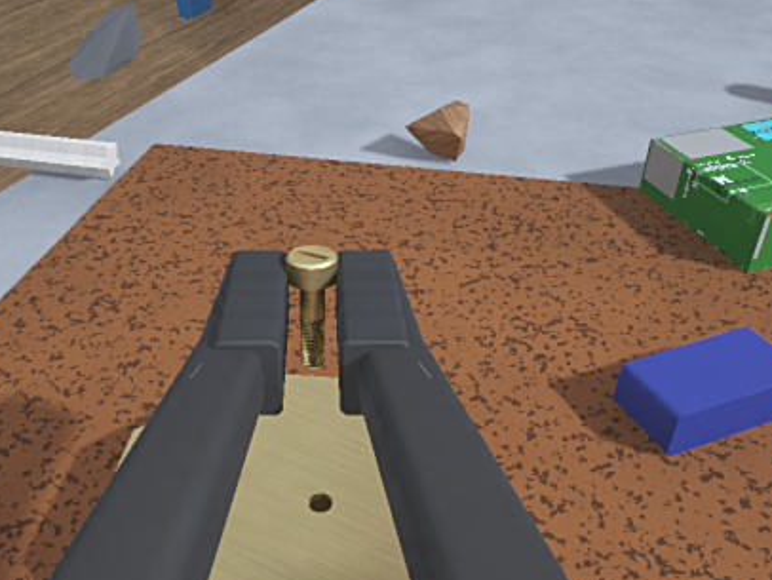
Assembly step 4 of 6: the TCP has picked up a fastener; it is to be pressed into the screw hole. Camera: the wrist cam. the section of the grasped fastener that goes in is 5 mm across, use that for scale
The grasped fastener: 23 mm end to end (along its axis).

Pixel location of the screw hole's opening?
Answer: (320, 502)
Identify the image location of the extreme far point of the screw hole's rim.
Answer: (319, 493)
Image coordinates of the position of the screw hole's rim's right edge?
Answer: (332, 502)
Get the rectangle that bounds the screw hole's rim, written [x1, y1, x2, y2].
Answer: [308, 493, 332, 512]
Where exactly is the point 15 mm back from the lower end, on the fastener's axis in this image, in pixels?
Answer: (312, 294)
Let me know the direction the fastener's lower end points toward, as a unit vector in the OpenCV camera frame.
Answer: [0.01, 0.88, 0.48]
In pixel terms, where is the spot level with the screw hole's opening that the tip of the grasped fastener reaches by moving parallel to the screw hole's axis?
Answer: (320, 503)
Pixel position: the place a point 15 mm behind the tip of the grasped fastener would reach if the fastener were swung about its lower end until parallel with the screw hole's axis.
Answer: (309, 301)
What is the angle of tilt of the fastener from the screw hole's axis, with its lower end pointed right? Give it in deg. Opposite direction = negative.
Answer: -2
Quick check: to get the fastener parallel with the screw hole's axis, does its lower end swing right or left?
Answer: Right
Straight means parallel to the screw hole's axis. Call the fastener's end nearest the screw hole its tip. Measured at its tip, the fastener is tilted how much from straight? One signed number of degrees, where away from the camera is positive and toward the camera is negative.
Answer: -8°
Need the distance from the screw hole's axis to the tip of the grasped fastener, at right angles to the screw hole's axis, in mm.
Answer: 0.2
